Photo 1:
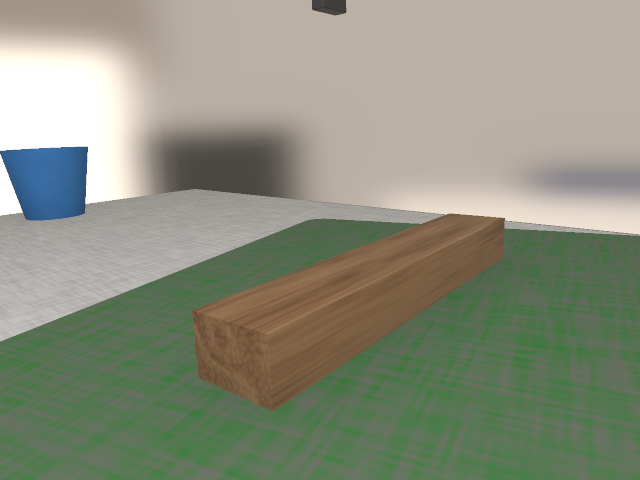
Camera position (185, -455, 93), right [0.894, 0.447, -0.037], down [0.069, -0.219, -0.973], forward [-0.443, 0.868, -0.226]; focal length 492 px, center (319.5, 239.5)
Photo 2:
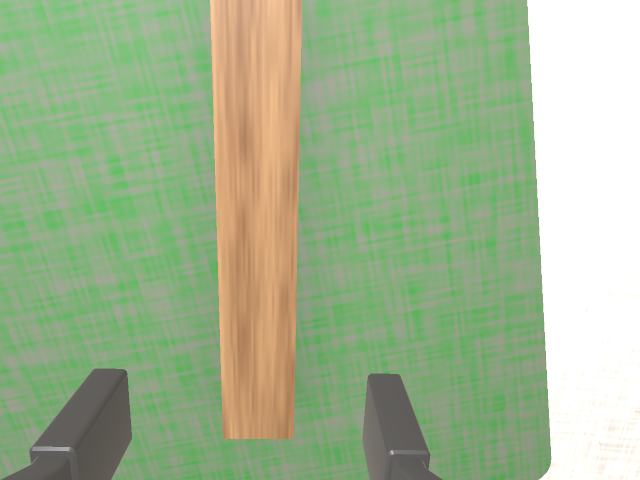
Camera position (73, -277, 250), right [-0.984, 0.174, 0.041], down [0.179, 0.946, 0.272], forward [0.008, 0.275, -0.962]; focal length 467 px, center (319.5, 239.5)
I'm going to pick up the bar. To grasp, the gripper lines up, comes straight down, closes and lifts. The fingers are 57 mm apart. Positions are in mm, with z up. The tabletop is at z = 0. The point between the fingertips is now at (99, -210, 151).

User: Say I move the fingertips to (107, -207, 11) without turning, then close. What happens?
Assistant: It's held firmly, and lifts cleanly.
